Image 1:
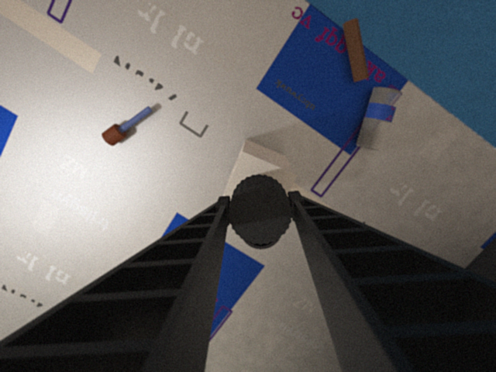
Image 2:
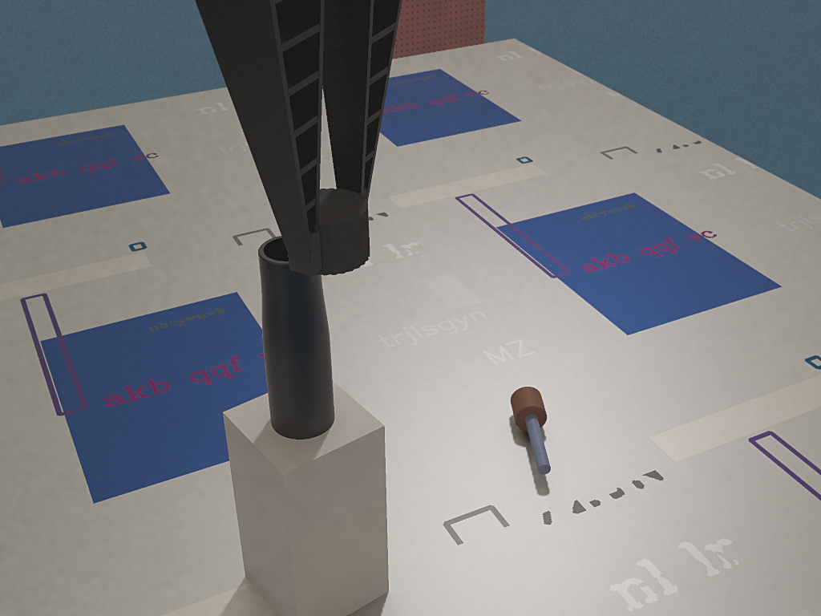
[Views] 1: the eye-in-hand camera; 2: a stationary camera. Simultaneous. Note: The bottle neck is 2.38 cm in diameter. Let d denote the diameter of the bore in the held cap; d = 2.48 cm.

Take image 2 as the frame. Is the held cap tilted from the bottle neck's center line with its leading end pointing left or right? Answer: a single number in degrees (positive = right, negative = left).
1
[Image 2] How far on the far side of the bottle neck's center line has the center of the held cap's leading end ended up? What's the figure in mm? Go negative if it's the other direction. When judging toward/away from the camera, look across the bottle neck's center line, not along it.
-9.8
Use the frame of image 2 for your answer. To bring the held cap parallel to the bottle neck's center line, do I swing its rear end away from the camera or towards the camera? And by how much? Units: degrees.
0°
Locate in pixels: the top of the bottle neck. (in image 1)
(261, 230)
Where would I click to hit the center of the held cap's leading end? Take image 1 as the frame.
(259, 201)
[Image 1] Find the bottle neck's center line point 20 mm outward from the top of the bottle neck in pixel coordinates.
(262, 247)
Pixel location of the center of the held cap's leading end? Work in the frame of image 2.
(330, 255)
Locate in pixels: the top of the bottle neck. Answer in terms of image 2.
(288, 248)
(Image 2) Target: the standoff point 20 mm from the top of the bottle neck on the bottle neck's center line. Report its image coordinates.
(285, 202)
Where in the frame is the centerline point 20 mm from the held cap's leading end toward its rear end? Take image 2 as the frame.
(326, 207)
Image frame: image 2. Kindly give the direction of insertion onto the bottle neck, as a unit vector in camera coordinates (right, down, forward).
[0.01, 0.84, 0.54]
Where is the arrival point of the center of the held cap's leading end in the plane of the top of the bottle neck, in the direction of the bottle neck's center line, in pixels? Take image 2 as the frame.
(330, 258)
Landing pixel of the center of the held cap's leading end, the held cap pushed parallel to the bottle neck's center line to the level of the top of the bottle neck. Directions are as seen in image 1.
(259, 200)
